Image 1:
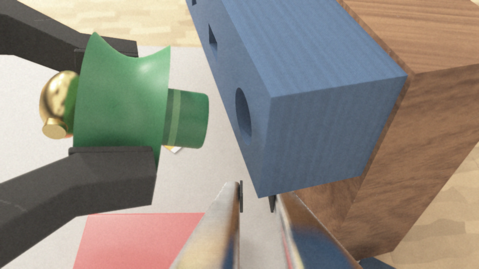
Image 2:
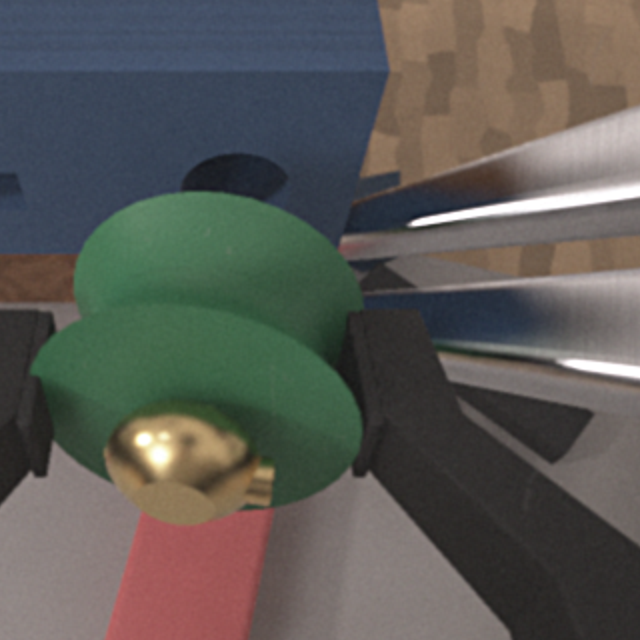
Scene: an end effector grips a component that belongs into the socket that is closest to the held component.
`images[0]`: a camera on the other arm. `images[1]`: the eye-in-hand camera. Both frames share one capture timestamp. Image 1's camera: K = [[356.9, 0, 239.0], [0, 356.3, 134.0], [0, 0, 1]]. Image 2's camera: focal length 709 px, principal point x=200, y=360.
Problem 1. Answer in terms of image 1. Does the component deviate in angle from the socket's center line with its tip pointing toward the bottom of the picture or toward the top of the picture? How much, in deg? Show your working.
Tip at x=203, y=121
50 mm back along its center line: x=46, y=102
If it were straight, that would be at x=50, y=147
The difference has a component of 44.9 px toward the top of the picture
At about 3.16 px/mm, that's 44.9 / 3.16 = 14.2 mm
Its rear end leans asin(14.2 / 50) = 16° that way, so its tip points toward the bottom of the picture
=> 16 degrees down

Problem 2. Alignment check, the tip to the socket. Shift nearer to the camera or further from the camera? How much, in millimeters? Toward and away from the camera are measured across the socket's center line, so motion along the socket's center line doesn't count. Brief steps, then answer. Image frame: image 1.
Image 1: tip at x=203, y=121, socket at x=242, y=116
Image 2: tip at x=227, y=256, socket at x=235, y=192
Let g be the gap along the axis, d the offset away from image 1's camera, and s the offset downward in image 1
s ≈ -0.6 mm
In image 1 it looks 13.9 mm out along the axis: 0.97 g + 0.23 d = 13.9
In image 2 it looks -1.7 mm across the axis (right is positive): -0.75 d + 0.66 s = -1.7
Solving: g = 13.9 mm, d = 1.7 mm
=> 1.7 mm nearer

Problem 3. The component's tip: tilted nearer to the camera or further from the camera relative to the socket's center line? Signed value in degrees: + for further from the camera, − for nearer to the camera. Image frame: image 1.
3
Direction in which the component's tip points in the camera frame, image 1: [0.96, 0.11, 0.27]
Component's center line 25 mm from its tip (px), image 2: x=205, y=360
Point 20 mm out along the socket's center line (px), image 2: x=237, y=282
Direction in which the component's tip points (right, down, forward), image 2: [0.16, -0.74, 0.65]
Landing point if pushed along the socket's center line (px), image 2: x=226, y=195
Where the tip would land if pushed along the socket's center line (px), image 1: x=241, y=115

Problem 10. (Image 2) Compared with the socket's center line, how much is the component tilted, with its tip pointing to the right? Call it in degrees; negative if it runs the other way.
9

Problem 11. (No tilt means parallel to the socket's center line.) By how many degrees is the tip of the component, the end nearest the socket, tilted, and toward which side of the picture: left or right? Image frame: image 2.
9° to the right

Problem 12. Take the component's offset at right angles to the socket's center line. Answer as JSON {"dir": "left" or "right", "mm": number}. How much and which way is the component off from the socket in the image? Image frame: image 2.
{"dir": "left", "mm": 1.7}

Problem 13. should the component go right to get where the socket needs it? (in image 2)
yes

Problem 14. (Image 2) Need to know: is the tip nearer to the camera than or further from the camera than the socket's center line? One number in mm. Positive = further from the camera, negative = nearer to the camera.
0.7
